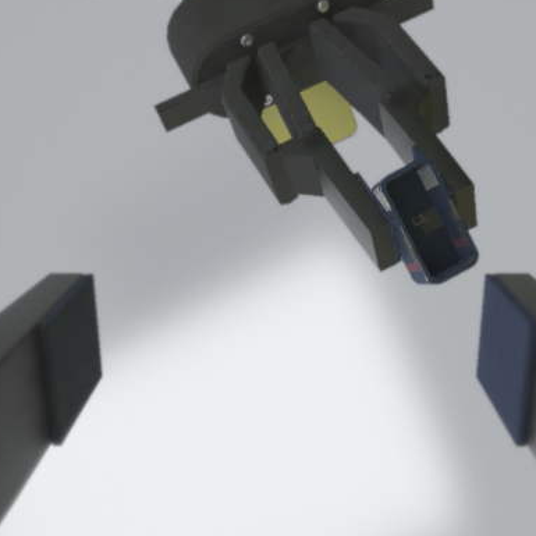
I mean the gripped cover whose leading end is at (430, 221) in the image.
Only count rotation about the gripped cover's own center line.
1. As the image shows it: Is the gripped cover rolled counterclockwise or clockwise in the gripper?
counterclockwise

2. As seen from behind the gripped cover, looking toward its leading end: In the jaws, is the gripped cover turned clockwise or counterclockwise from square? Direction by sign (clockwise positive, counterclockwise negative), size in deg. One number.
3

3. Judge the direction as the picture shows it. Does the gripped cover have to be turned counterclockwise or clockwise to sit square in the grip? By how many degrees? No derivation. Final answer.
3° clockwise

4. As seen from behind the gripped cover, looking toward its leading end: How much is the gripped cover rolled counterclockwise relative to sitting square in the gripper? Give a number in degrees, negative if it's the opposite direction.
-3
